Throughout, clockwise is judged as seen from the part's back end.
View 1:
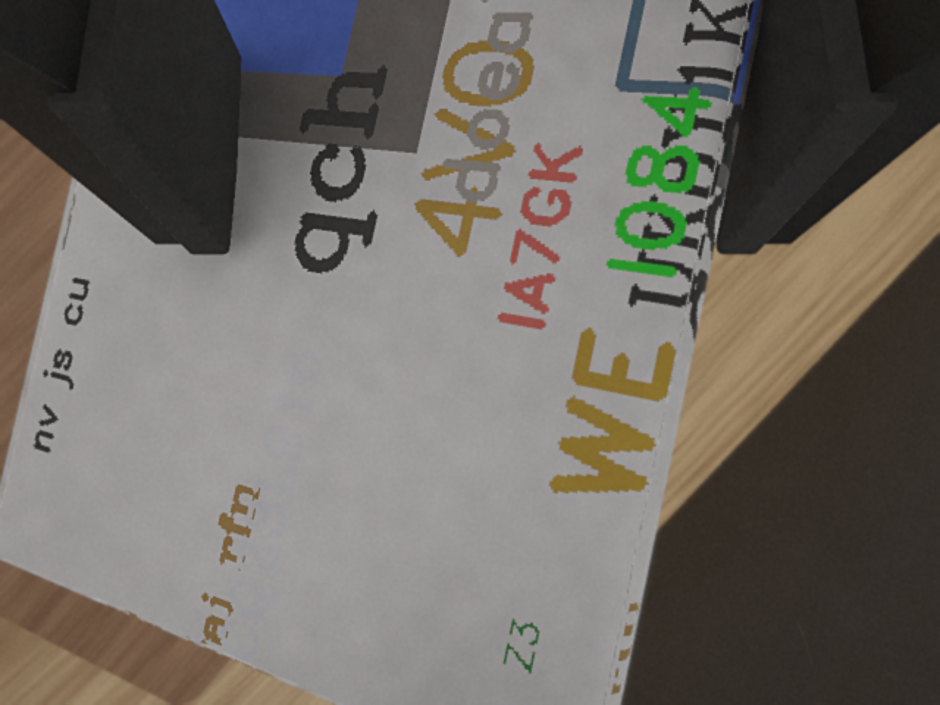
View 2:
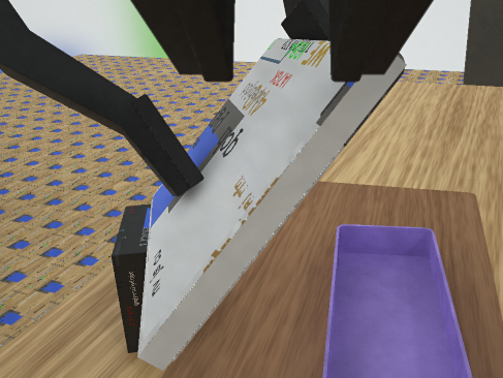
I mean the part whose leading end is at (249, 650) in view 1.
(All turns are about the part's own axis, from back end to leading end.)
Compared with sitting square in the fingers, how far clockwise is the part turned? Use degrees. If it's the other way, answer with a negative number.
21

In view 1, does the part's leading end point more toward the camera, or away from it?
away

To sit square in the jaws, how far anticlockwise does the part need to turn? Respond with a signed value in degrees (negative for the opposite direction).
21
